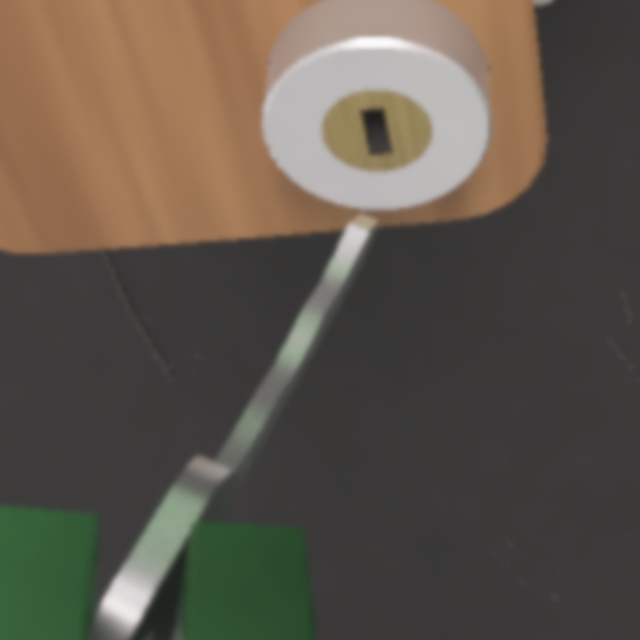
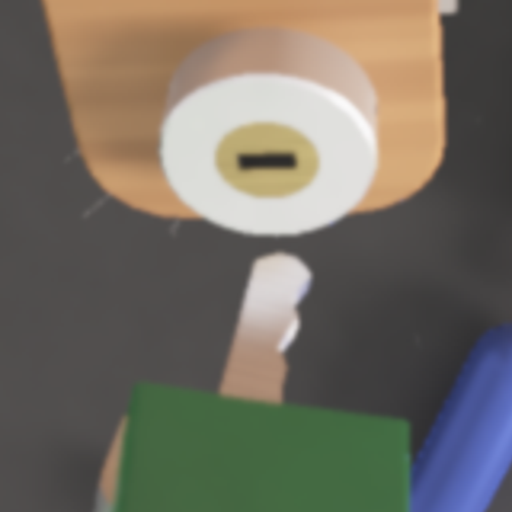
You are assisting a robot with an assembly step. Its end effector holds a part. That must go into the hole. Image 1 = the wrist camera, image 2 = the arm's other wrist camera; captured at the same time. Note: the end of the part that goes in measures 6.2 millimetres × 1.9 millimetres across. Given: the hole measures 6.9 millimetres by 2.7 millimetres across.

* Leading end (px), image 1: (367, 222)
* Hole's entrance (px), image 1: (376, 131)
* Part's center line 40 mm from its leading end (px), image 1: (173, 564)
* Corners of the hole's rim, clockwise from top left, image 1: (359, 109), (384, 106), (393, 153), (369, 155)
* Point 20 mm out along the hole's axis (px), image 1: (371, 272)
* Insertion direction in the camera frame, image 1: [0.17, -0.67, 0.72]
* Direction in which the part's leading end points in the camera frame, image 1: [0.50, -0.67, 0.55]
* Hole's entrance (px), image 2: (267, 161)
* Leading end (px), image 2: (285, 263)
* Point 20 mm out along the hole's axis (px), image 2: (254, 291)
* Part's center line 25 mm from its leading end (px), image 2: (257, 383)
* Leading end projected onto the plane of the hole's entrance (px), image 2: (293, 159)
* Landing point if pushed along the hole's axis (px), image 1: (371, 110)
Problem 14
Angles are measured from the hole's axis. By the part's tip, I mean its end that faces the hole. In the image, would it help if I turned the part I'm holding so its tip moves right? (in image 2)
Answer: No
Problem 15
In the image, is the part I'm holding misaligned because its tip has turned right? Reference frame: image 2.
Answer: Yes
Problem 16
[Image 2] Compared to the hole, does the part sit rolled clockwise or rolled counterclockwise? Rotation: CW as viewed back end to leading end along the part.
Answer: Clockwise
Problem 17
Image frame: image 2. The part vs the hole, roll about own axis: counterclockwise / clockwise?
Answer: Clockwise
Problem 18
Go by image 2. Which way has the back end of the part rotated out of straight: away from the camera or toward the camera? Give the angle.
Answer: Toward the camera, 21.1°
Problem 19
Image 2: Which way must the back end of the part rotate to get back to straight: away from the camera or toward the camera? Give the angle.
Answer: Away from the camera, 21.1°
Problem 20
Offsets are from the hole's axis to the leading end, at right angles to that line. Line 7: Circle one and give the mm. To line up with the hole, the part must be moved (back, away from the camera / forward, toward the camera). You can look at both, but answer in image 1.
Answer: Back, away from the camera, 3.0 mm
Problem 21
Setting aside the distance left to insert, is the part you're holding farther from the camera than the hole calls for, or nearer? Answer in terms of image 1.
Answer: Nearer
